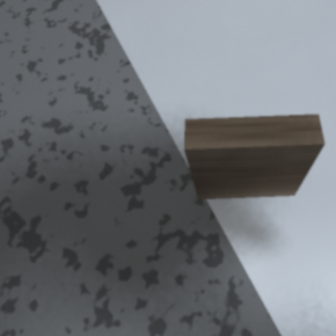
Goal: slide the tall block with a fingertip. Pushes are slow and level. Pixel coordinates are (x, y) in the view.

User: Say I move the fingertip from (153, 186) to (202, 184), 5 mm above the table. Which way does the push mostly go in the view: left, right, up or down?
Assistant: right

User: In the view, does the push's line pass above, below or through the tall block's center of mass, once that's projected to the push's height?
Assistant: Through it

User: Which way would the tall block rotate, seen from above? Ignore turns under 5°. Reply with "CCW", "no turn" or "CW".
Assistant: no turn
